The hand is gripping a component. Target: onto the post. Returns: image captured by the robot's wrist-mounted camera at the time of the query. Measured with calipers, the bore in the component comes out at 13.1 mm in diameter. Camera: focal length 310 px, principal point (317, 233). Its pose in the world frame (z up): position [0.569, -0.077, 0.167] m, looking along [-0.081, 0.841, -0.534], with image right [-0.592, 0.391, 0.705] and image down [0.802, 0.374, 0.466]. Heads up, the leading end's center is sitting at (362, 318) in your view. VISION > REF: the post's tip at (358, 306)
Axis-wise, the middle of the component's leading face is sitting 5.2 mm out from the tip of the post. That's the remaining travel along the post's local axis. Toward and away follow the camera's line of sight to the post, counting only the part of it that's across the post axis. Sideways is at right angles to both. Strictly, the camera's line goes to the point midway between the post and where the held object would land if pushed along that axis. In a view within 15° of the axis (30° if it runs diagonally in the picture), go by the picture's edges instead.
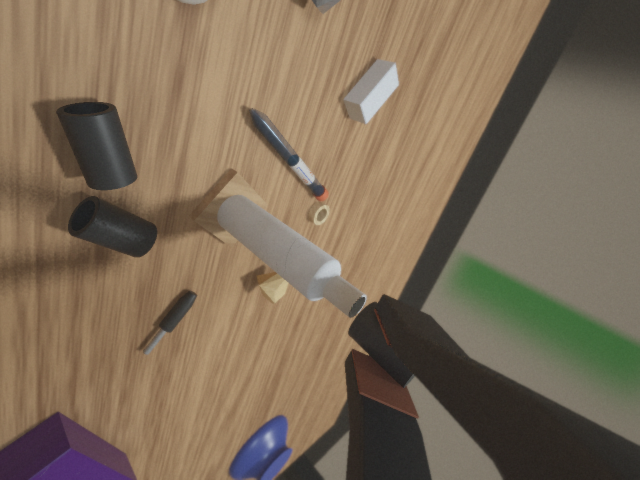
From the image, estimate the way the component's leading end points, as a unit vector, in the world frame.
[-0.07, -0.02, -1.00]
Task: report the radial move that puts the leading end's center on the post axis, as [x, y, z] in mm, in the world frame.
[-2.6, 2.5, 0.0]
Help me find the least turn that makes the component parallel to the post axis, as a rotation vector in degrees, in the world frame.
[1, -4, 0]
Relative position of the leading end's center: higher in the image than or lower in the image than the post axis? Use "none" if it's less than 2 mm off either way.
lower
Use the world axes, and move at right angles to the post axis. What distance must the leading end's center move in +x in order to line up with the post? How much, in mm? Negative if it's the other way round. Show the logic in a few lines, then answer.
Move down in the image ≈ -2.7 mm, along [1.00, -0.04, 0.00]
Move away from the camera ≈ 2.4 mm, along [0.04, 1.00, 0.00]
x: -2.7 × 1.0 + 2.4 × 0.04 = -2.6 mm
So: -2.6
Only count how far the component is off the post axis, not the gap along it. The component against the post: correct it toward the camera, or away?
away
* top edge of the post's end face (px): (366, 295)
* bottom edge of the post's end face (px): (349, 317)
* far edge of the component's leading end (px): (367, 321)
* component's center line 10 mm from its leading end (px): (382, 335)
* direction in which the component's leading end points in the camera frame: [-0.67, -0.53, 0.52]
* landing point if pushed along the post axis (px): (352, 310)
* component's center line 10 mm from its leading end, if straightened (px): (383, 334)
